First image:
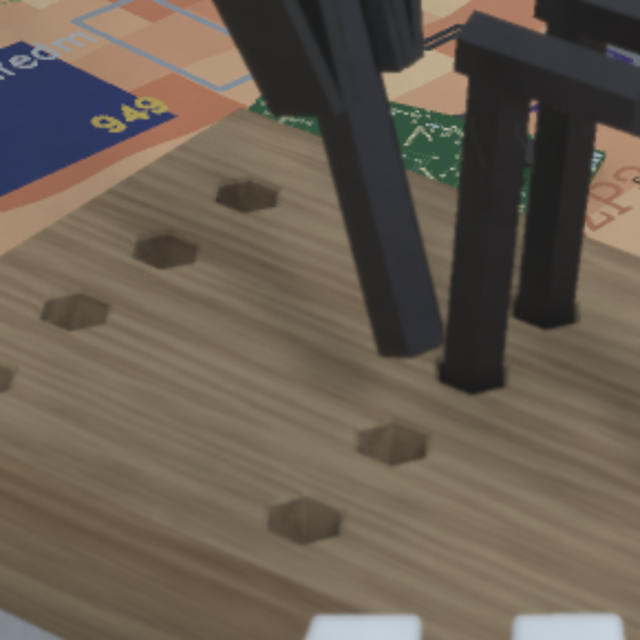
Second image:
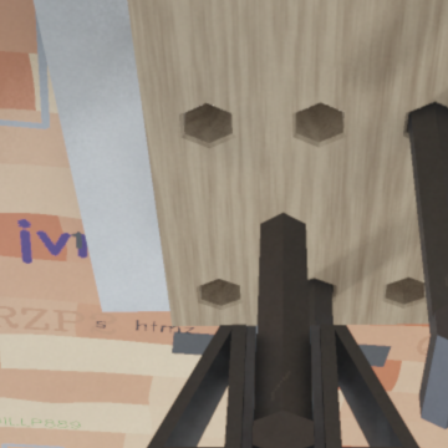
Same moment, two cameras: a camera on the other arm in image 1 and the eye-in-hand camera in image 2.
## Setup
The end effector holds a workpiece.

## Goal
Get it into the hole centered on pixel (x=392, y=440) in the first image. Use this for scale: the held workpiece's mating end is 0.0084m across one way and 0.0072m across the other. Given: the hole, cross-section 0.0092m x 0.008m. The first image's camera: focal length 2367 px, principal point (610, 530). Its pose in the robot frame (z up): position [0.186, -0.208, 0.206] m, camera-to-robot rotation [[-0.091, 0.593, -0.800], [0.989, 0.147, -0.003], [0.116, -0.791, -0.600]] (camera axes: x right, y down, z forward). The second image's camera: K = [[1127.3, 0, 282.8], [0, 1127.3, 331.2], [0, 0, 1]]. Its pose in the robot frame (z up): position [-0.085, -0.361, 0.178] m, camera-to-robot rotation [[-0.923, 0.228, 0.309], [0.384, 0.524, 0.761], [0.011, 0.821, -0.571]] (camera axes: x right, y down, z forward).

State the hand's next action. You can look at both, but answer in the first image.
Swing the workpiece's rear end 17° to the right and 9° toward the viewer, pivoting on its tip. Shift the workpiece 1.4 mm to the left and 8.0 mm away from the viewer. Then guide it straight in.
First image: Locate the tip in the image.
(412, 345)
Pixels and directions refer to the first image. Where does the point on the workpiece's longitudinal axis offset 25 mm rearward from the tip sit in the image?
(358, 132)
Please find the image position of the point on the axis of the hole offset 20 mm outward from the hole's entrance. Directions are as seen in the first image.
(403, 296)
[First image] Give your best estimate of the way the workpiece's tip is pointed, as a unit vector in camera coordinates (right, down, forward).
[0.19, 0.86, 0.47]
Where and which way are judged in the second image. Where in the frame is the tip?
(283, 233)
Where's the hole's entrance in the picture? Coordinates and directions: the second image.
(320, 125)
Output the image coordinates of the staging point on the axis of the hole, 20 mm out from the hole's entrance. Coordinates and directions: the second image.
(323, 218)
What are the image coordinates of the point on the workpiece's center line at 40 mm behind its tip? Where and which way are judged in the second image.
(283, 391)
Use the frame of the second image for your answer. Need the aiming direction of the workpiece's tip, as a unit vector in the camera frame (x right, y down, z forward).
[0.00, -0.58, 0.81]
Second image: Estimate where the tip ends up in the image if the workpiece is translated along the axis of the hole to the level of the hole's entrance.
(281, 147)
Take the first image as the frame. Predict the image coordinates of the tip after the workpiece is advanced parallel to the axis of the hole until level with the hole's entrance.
(401, 481)
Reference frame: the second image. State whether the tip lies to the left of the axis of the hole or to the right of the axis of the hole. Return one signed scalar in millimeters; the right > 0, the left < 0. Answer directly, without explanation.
-6.4
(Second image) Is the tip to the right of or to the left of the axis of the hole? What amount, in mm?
left, 6.4 mm
